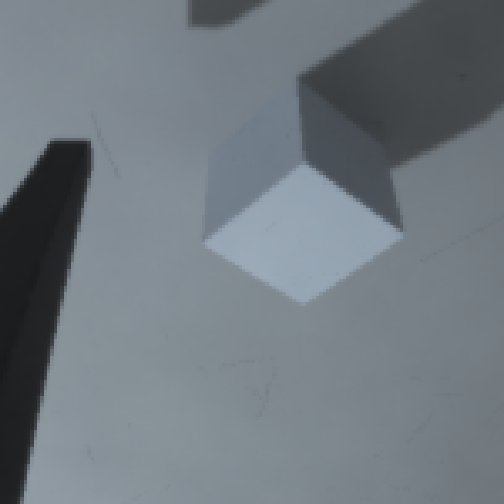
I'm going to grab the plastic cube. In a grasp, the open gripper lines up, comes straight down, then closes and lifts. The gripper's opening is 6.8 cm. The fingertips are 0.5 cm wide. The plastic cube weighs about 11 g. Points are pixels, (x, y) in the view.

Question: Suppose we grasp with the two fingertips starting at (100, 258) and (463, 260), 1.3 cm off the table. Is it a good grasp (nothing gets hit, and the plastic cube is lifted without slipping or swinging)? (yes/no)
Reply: no
